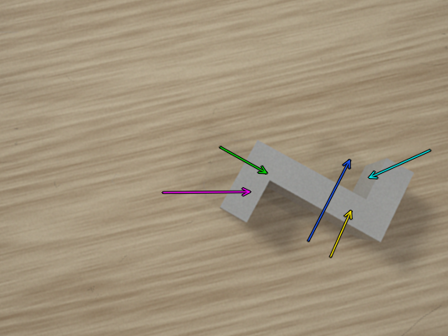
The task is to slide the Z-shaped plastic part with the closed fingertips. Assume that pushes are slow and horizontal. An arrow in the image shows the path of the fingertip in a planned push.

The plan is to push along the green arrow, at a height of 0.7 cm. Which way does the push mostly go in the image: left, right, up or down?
right

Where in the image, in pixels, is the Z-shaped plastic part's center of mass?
(310, 191)

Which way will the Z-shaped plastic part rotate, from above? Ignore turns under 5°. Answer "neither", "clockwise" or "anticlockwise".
neither
